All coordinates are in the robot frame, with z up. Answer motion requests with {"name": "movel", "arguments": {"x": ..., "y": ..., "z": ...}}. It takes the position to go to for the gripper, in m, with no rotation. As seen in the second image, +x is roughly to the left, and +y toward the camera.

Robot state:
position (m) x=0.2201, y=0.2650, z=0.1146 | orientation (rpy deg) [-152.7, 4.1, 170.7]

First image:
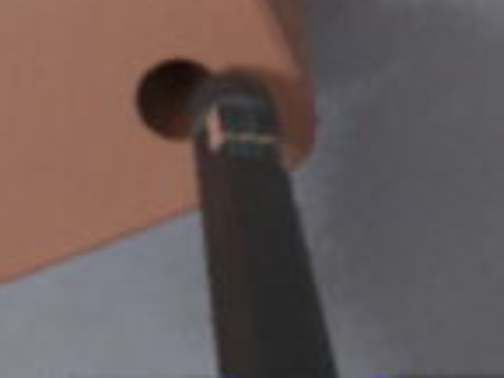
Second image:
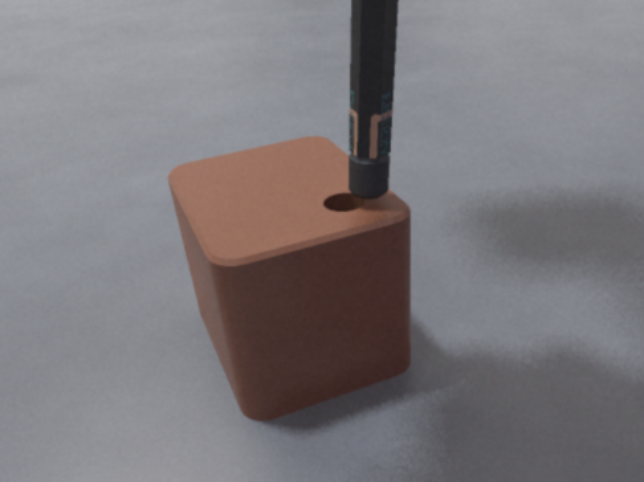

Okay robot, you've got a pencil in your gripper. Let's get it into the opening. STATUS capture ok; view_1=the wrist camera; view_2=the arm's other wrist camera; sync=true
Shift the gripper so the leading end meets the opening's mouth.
{"name": "movel", "arguments": {"x": 0.2250, "y": 0.2641, "z": 0.1128}}
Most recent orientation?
[-152.7, 4.1, 170.7]
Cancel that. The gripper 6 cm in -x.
{"name": "movel", "arguments": {"x": 0.1601, "y": 0.2650, "z": 0.1146}}
